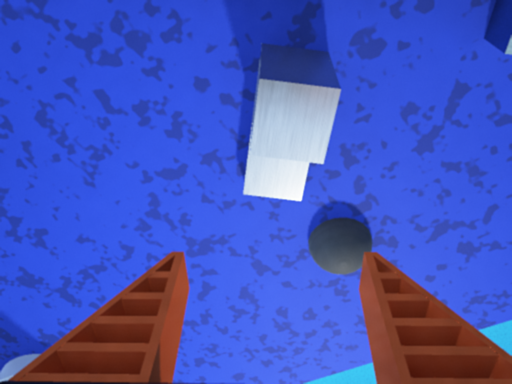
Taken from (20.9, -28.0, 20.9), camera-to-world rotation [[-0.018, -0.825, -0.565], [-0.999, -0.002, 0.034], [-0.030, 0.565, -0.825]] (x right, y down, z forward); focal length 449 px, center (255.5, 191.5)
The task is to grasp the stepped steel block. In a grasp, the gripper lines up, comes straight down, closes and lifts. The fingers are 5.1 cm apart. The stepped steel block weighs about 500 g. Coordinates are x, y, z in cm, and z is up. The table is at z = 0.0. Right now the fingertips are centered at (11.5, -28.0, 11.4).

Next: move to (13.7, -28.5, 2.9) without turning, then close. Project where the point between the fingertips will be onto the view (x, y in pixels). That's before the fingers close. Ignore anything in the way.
(285, 89)

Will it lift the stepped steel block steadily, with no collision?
Yes

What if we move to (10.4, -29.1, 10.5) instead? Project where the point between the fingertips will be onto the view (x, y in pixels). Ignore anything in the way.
(306, 278)

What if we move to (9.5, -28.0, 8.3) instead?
(273, 251)
